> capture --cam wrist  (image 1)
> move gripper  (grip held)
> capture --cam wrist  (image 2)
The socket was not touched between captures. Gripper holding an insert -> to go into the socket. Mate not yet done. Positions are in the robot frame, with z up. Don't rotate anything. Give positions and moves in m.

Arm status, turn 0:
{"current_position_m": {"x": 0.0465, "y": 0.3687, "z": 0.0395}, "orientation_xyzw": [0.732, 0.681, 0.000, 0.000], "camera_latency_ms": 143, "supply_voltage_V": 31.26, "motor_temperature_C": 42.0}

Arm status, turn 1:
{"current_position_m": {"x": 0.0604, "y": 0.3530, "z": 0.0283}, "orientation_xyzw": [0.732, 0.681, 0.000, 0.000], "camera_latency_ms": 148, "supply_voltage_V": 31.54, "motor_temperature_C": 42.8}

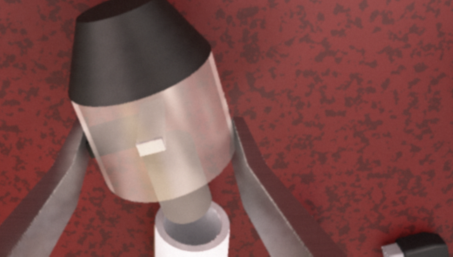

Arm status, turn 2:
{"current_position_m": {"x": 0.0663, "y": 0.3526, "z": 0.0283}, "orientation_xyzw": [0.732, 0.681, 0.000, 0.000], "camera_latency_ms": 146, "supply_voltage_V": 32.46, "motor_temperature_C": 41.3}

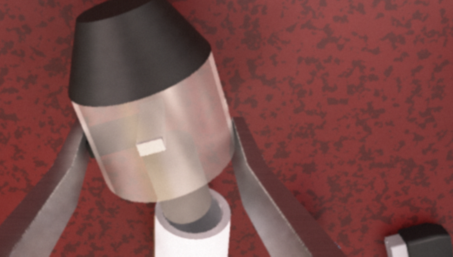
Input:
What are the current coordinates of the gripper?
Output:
{"x": 0.0663, "y": 0.3526, "z": 0.0283}

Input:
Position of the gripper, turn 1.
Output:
{"x": 0.0604, "y": 0.3530, "z": 0.0283}
